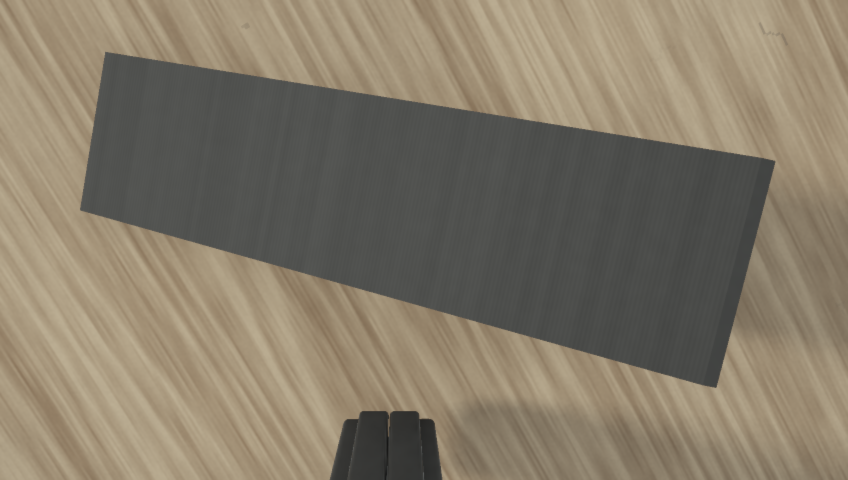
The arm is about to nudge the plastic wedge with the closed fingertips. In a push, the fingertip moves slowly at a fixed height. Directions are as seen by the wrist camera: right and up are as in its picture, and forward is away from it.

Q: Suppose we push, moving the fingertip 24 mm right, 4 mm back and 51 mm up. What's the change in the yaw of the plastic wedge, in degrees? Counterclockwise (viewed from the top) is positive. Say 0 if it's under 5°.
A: 24

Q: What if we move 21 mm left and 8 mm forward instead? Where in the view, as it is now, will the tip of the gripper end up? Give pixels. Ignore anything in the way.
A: (290, 439)
